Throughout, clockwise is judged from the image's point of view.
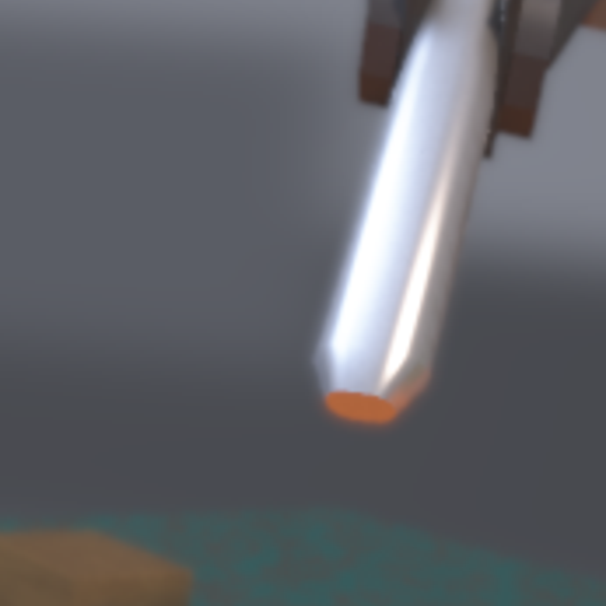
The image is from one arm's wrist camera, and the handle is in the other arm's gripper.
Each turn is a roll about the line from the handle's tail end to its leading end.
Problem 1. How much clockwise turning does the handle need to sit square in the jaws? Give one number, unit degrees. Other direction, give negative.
13

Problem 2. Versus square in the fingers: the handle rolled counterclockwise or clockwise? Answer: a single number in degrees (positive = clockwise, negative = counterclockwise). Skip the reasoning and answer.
-13
